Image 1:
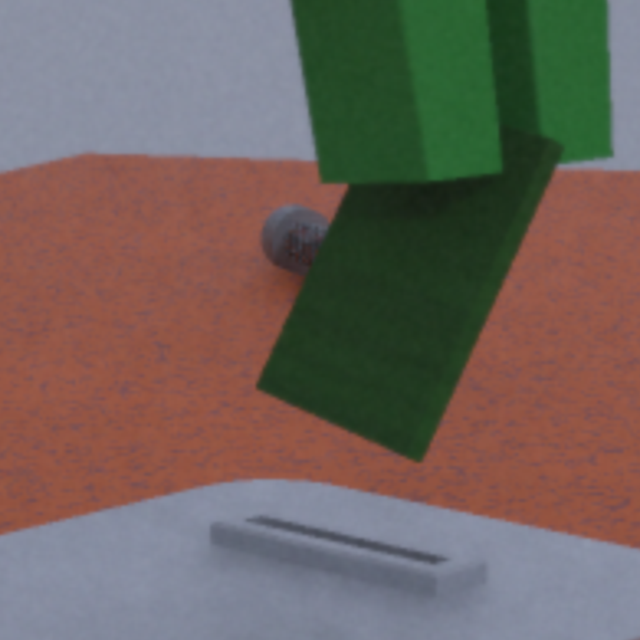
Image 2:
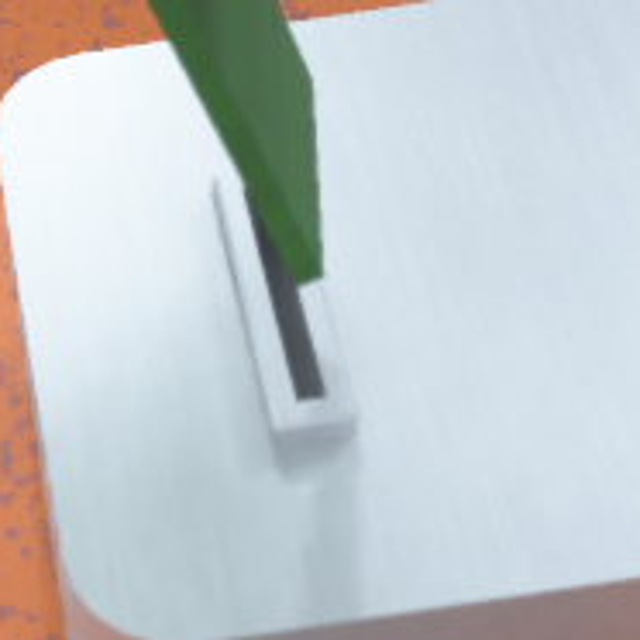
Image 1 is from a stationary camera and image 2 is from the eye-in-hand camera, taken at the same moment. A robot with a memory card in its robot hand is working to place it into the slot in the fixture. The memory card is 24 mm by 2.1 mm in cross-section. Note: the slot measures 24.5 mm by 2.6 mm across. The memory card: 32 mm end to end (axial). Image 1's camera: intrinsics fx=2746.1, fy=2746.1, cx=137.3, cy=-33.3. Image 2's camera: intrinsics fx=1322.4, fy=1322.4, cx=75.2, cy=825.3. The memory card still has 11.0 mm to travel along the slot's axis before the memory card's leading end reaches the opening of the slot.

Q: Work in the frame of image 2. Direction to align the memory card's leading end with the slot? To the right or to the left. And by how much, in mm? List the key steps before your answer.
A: Lower end at (307, 180), slot at (282, 288)
Gap along the axis ≈ 11.0 mm
Pushed straight in, it lands at (293, 286)
Its miss has a component of 10.8 px to the right
Scale that way ≈ 11.63 px/mm
Offset = 10.8 / 11.63 = 0.9 mm
=> left, 0.9 mm
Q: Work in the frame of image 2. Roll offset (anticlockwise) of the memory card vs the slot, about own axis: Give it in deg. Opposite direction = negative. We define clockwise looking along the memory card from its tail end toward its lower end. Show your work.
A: Across its lower end, its midline runs from (294, 186) to (319, 175)
Matched to the slot, that would run from (294, 188) to (319, 173)
So it's rolled about 9° clockwise
=> -9
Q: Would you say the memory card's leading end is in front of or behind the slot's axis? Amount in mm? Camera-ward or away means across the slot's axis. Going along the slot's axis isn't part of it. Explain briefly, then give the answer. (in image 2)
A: Image 2: lower end at (307, 180), slot at (282, 288)
Image 1: lower end at (334, 425), slot at (343, 539)
Let g be the gap along the axis, d the offset away from image 2's camera, and s the offset to the right in image 2
s ≈ 0.9 mm
In image 2 it looks 7.9 mm out along the axis: 0.7 g + 0.71 d = 7.9
In image 1 it looks 10.5 mm out along the axis: 0.97 g - 0.21 d - 0.12 s = 10.5
Solving: g = 11.0 mm, d = 0.3 mm
=> behind, 0.3 mm
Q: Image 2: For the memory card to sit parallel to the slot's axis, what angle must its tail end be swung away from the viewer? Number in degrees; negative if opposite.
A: -3
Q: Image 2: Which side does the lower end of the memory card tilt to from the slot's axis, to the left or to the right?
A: right
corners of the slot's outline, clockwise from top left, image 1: (242, 520), (260, 515), (451, 559), (433, 564)
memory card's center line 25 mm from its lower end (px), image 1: (445, 184)
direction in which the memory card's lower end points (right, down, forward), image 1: [-0.43, 0.89, -0.13]
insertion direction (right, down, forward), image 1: [0.02, 1.00, 0.04]
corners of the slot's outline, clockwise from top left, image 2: (241, 187), (269, 183), (327, 397), (296, 402)
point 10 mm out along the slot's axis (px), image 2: (293, 193)
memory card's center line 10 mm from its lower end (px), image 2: (254, 72)
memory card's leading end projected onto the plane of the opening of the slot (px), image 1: (336, 541)
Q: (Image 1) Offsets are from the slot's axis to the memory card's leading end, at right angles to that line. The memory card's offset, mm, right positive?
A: -0.7 mm
